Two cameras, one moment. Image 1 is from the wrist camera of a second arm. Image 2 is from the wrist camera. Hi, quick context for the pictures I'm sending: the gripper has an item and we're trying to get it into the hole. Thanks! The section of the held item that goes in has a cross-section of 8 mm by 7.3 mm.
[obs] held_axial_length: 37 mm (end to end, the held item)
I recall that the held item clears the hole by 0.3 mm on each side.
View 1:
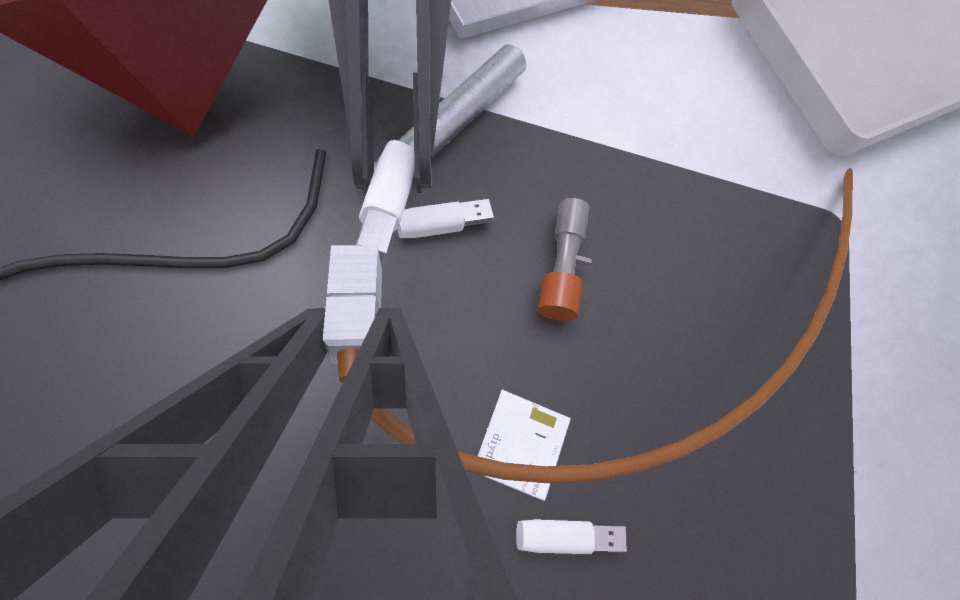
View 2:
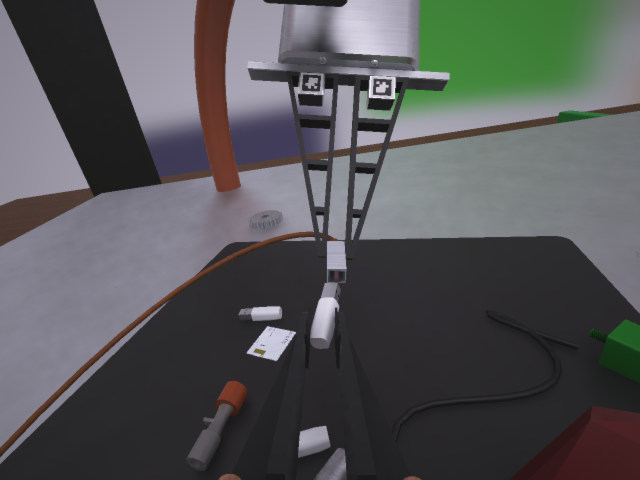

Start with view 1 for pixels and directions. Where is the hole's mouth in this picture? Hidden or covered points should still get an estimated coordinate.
(357,259)
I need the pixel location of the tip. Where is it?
(367,256)
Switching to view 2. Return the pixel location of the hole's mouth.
(336,276)
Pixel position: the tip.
(333,286)
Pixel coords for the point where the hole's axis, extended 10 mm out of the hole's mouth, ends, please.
(337,289)
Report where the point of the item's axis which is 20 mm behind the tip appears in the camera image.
(326,315)
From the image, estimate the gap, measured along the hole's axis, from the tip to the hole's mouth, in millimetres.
4 mm
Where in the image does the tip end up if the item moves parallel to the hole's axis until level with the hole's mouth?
(333,281)
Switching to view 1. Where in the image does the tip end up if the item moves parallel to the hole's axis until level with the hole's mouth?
(367,269)
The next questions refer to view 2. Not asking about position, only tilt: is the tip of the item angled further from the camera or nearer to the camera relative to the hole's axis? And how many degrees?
Nearer, 1°
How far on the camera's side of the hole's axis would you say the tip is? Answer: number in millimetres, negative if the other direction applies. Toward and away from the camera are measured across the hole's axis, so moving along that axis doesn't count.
-4
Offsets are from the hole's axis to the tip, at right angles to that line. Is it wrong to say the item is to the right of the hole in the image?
Yes
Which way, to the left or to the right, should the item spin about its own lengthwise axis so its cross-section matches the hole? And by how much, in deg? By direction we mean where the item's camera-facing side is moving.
Right, 22°
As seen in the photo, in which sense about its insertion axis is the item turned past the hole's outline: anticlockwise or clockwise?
anticlockwise
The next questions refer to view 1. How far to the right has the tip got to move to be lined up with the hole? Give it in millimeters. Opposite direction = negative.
-2
